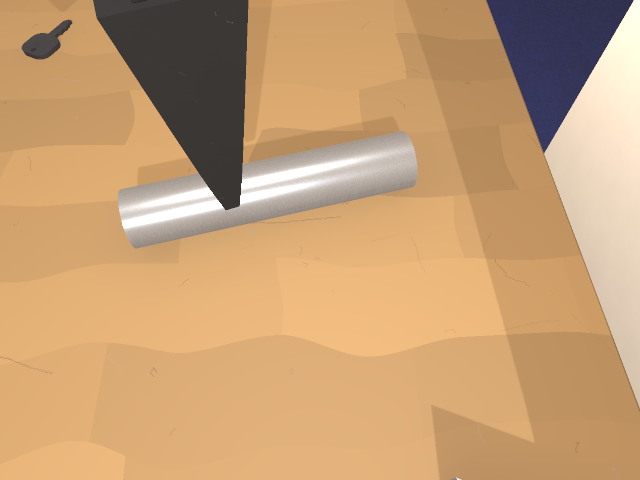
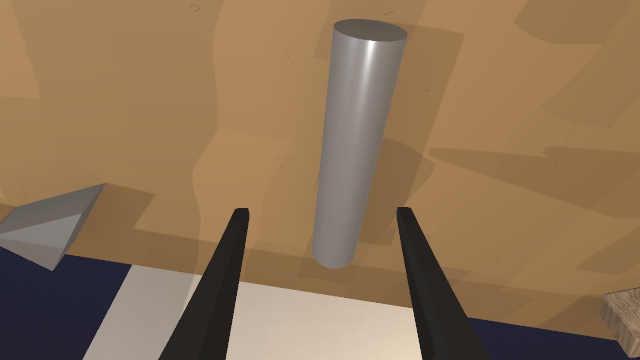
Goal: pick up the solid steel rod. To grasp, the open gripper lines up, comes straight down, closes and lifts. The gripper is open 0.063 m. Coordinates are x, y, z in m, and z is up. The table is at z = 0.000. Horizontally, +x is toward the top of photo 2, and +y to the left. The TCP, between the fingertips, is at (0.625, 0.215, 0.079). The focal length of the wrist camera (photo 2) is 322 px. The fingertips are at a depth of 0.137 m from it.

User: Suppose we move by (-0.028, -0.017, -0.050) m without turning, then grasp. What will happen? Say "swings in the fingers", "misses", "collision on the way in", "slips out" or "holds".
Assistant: slips out
